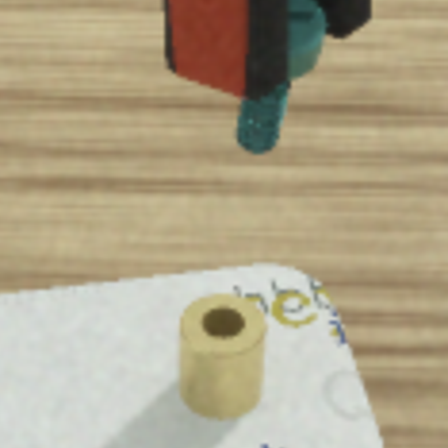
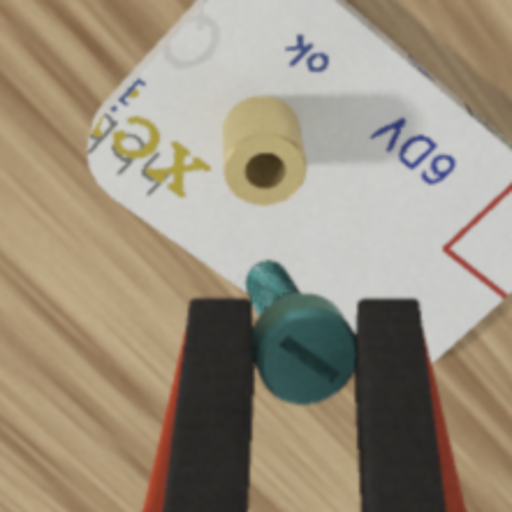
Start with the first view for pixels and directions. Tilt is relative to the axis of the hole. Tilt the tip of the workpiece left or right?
Right
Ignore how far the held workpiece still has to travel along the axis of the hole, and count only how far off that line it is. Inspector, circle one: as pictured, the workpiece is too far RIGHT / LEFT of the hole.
Right
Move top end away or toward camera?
away
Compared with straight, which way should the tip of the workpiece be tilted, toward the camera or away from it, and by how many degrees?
Toward the camera, 14°
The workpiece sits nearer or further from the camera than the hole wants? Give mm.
Nearer, 0.6 mm.
